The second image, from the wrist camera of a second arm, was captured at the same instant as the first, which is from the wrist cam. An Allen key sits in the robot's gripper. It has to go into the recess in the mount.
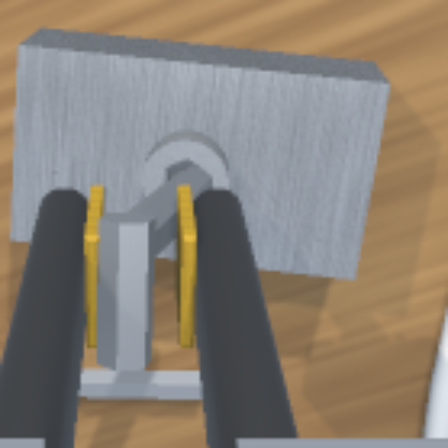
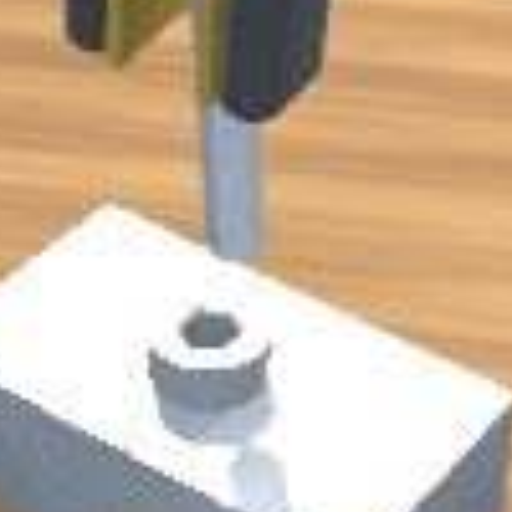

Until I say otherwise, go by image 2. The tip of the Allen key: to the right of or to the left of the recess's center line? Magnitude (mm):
Right, 3 mm

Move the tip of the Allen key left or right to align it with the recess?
Left

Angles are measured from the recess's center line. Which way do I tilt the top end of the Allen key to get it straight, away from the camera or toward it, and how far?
Toward the camera, 11 degrees

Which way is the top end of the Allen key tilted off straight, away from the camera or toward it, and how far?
Away from the camera, 11 degrees

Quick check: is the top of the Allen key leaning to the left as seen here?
Yes.

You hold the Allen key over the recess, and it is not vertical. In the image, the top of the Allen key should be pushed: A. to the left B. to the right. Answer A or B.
B
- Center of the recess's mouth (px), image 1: [185, 182]
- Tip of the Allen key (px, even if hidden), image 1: [194, 186]
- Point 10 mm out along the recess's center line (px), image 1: [181, 200]
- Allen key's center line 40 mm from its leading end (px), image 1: [131, 242]
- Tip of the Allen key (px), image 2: [236, 252]
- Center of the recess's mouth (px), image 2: [209, 328]
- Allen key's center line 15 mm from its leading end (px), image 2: [230, 137]
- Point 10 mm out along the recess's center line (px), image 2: [210, 264]
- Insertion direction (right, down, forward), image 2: [-0.04, 0.79, 0.61]
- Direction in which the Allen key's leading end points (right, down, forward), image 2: [0.03, 0.89, 0.46]
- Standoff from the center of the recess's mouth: 11 mm
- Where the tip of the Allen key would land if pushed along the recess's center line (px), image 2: [235, 322]
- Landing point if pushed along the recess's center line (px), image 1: [197, 167]
